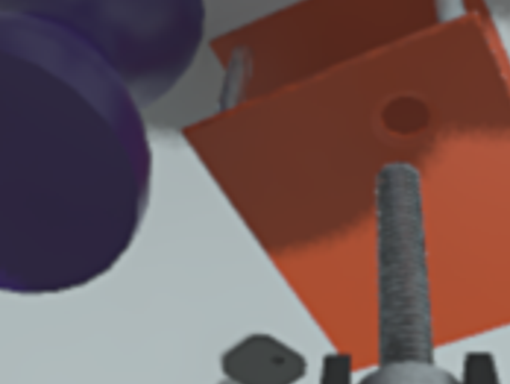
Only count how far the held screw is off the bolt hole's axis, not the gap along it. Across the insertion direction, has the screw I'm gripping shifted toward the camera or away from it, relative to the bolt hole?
It has shifted away from the camera.

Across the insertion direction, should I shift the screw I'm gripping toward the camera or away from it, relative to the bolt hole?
I should shift it toward the camera.

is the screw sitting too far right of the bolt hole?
no
